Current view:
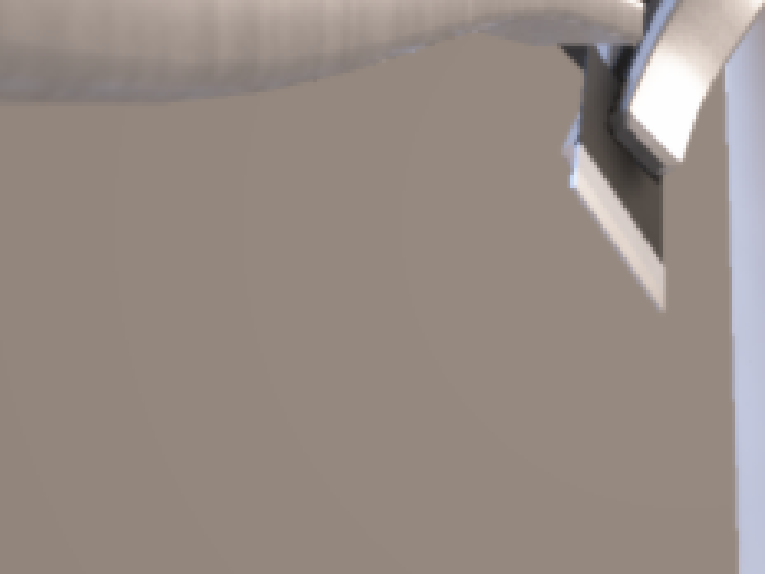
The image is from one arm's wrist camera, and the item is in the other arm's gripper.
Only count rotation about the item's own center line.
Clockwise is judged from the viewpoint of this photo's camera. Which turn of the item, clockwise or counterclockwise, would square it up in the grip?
Counterclockwise

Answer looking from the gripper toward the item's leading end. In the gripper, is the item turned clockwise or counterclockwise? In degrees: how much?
Counterclockwise, 17 deg

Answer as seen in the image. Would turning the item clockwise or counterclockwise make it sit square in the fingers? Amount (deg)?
Counterclockwise, 17 deg
